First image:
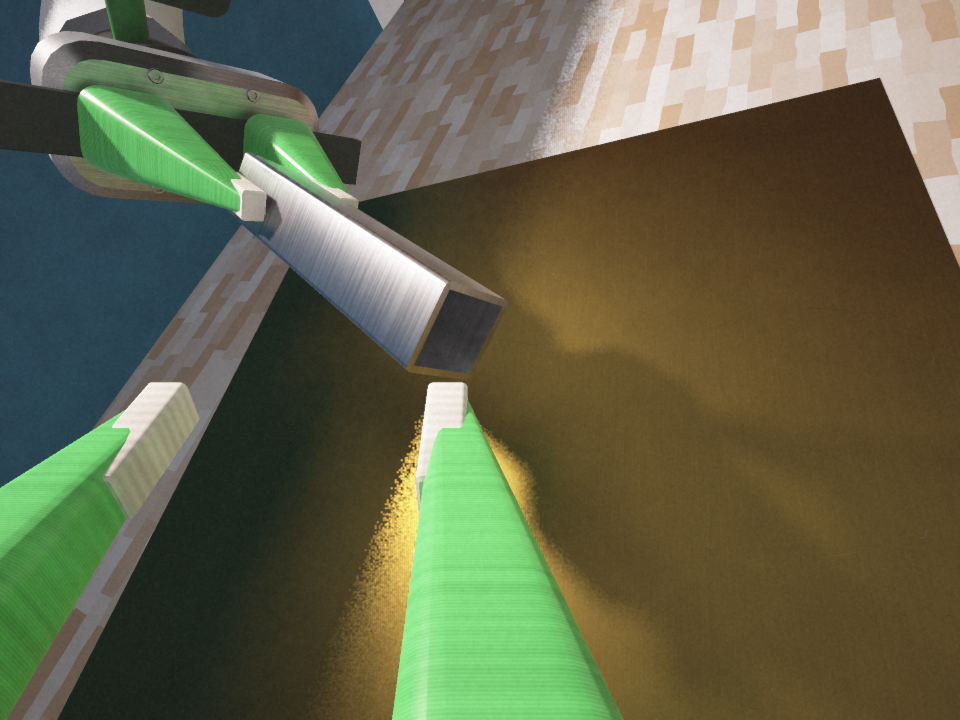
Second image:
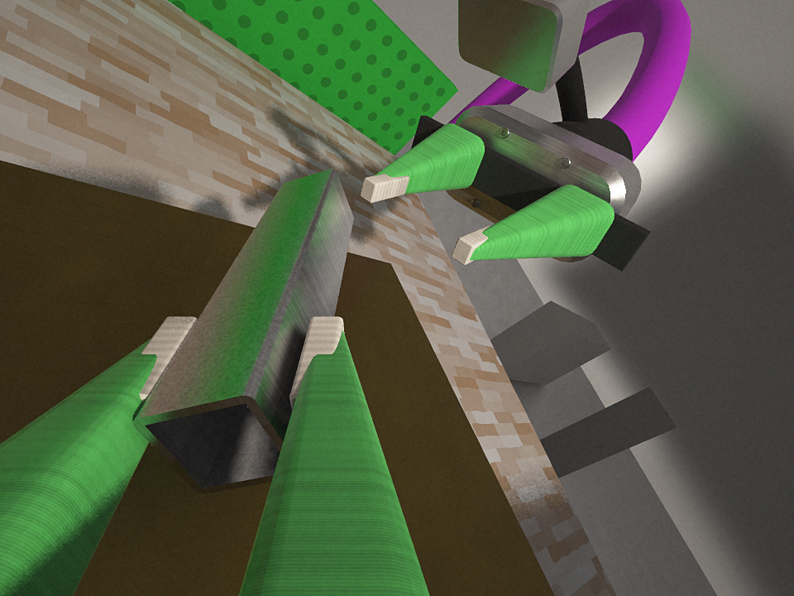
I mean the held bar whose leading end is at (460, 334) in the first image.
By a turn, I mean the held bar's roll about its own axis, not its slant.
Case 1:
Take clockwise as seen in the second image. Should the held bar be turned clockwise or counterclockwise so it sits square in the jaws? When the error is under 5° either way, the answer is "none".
clockwise
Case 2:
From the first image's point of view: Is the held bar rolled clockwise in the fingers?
yes
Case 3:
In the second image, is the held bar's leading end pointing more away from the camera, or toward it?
away
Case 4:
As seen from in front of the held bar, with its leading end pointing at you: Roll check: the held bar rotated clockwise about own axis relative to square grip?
yes
